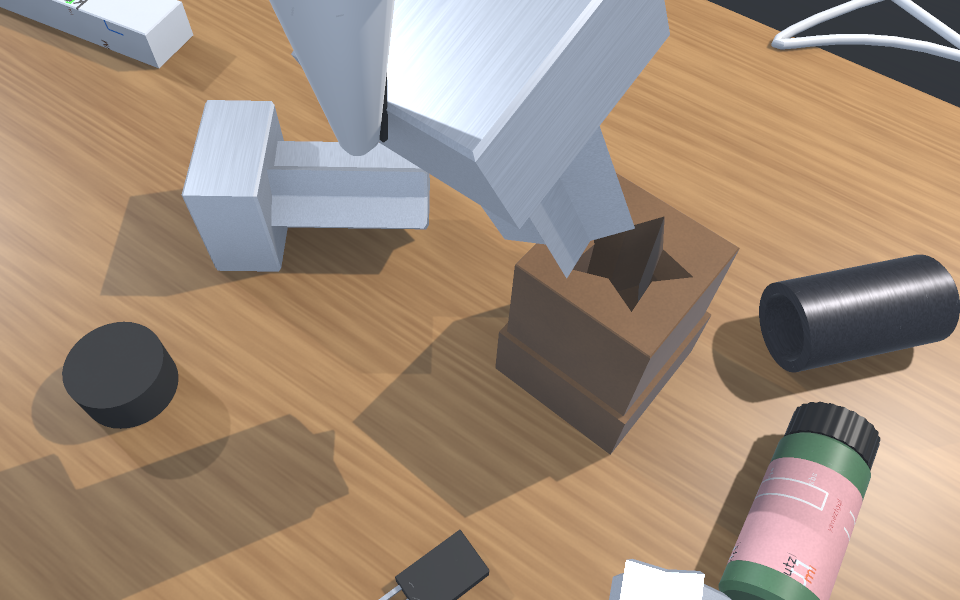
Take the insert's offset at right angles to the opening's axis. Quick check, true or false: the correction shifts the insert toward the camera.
False

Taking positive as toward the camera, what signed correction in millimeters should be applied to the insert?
-13.4 mm

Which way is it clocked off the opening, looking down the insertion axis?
Clockwise

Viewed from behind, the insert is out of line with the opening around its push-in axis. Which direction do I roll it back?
Counterclockwise

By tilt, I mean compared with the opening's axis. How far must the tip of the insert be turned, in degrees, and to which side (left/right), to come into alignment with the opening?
17 degrees, left

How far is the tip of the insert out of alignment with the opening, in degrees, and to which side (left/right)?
17 degrees, right

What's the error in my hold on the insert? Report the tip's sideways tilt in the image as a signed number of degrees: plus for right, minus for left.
17°

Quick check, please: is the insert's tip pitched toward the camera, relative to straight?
No

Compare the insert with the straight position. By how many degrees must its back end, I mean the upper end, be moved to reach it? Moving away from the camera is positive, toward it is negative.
+16°

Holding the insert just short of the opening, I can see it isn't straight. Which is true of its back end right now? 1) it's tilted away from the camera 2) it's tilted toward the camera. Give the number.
2

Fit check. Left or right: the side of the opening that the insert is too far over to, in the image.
Left

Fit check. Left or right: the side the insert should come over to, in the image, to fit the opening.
Right

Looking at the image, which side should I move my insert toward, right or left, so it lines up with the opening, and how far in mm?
Right, 19.1 mm
